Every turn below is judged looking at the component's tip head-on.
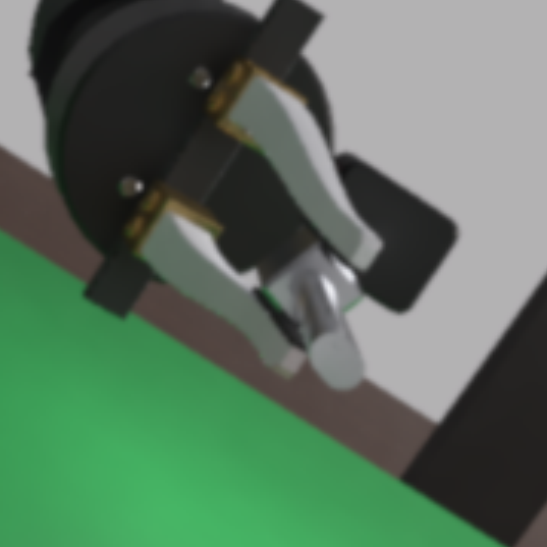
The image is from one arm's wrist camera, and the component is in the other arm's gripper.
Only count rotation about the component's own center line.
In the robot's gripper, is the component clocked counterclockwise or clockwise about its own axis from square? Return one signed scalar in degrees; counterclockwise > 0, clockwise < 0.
-19

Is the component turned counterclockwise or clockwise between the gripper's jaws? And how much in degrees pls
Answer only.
clockwise, 19°
